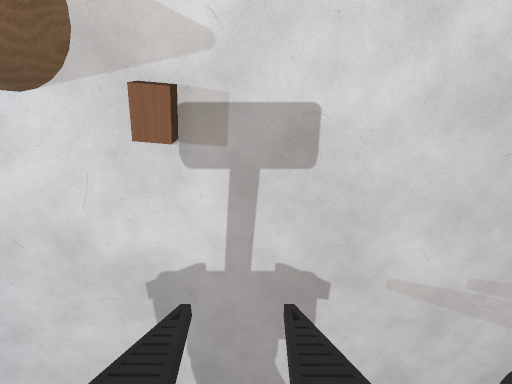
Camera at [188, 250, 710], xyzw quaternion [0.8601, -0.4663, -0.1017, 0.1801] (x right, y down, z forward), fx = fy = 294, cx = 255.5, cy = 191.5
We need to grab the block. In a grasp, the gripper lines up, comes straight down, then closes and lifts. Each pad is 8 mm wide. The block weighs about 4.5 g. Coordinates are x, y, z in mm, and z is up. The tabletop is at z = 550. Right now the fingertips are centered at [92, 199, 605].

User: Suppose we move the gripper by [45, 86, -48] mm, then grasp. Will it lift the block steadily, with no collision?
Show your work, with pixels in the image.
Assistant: Open fingertips: [104, 112] and [189, 112]
Their height above the table: 7 mm
Way in: clear.
The fingers overlap it by 7 mm from their tips.
Width at the pads: 20 mm
Once gripped, the pads press on it head-on.
Weight: about 4.5 g
Center of mass: [154, 112], 0 mm horizontally from the middle of where it's gripped
The pads can hold that.
Answer: Yes

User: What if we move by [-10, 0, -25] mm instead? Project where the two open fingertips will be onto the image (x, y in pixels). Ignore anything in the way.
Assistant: [191, 287] and [269, 288]

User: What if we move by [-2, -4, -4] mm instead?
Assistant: [199, 308] and [288, 309]

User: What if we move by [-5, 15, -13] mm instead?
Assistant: [166, 284] and [252, 284]

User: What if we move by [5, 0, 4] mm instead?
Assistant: [194, 310] and [290, 311]

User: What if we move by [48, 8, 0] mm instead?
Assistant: [229, 228] and [336, 228]

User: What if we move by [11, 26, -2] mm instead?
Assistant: [152, 265] and [250, 266]
